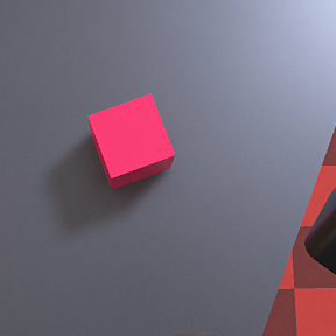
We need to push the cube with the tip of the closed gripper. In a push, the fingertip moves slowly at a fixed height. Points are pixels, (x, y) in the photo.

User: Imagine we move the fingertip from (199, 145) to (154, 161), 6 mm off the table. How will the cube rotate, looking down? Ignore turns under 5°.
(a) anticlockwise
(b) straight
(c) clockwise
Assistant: c
